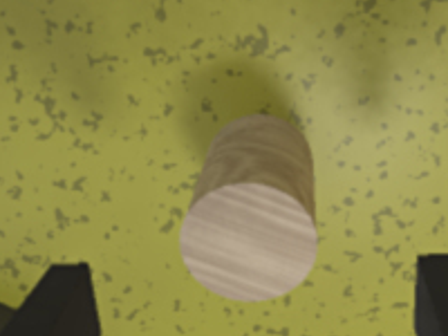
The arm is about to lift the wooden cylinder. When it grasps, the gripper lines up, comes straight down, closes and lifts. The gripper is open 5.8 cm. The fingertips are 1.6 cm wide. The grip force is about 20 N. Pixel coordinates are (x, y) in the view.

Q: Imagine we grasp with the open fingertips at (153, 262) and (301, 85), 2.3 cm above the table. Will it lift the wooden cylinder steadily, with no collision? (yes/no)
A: yes
